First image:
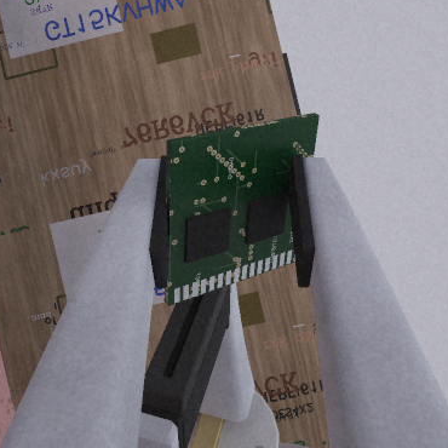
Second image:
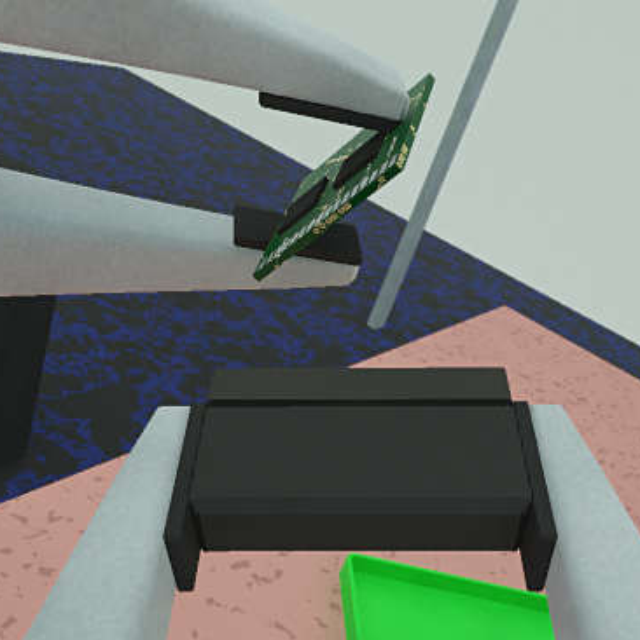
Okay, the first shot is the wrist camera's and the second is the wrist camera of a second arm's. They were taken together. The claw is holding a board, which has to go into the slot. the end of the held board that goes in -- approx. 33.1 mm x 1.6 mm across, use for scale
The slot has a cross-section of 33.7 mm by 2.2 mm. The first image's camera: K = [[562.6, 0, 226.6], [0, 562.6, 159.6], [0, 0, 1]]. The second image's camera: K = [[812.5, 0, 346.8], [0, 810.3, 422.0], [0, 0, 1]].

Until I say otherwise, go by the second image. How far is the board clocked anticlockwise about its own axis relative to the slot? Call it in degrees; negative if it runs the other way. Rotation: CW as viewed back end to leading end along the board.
-43
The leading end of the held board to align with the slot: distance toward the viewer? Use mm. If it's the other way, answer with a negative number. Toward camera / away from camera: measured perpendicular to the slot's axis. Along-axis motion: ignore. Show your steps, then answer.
The second image: leading end at (322, 227), slot at (359, 392)
The first image: leading end at (235, 280), slot at (190, 318)
Let g be the gap along the axis, d the offset away from the second image's camera, and s the offset to the right in the second image
s ≈ -6.3 mm
In the second image it looks 26.2 mm out along the axis: 0.67 g - 0.74 d - 0.03 s = 26.2
In the first image it looks 10.1 mm across the axis (right is positive): -0.95 d + 0.31 s = 10.1
Solving: g = 24.8 mm, d = -12.7 mm
So: -12.7
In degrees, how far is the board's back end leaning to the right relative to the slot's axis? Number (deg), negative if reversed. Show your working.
Leading end at (322, 227)
30 mm back along its center line: (359, 145)
If it were straight, that would be at (326, 142)
The difference has a component of 32.8 px to the right
At about 5.43 px/mm, that's 32.8 / 5.43 = 6.0 mm
Its back end leans asin(6.0 / 30) = 12° that way, so its leading end points to the left
So: 12
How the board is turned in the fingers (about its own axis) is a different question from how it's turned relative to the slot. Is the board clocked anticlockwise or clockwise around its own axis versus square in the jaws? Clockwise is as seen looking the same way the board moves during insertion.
Anticlockwise
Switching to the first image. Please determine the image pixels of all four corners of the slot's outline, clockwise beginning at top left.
(205, 269), (213, 270), (171, 378), (162, 375)
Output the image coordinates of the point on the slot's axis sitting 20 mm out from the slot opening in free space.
(187, 264)
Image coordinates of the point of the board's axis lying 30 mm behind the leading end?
(246, 153)
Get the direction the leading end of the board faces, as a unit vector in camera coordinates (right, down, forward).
[-0.06, 0.90, 0.43]
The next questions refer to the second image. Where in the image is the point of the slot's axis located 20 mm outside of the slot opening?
(358, 311)
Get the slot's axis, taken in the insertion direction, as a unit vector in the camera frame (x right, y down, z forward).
[-0.01, 0.70, -0.72]
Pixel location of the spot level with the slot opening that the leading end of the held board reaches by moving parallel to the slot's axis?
(316, 322)
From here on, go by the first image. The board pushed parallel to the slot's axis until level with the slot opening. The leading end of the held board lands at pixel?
(233, 349)
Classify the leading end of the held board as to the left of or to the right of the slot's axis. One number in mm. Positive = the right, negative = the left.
10.7
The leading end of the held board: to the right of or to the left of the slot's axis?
Right
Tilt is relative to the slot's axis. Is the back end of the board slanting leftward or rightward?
It slants rightward.
